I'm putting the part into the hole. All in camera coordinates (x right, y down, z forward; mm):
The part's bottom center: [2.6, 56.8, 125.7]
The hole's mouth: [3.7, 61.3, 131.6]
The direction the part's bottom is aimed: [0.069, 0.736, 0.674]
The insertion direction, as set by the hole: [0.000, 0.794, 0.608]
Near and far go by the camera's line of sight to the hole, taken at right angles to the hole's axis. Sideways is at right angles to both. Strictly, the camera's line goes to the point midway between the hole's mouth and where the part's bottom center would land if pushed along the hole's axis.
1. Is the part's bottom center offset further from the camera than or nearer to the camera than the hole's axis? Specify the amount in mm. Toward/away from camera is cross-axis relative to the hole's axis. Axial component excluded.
nearer, 2.0 mm
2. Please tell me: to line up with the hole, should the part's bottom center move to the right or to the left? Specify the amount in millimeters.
right, 1.0 mm
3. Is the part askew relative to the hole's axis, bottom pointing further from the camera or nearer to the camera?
further
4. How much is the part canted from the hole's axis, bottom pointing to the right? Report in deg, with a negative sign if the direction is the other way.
4
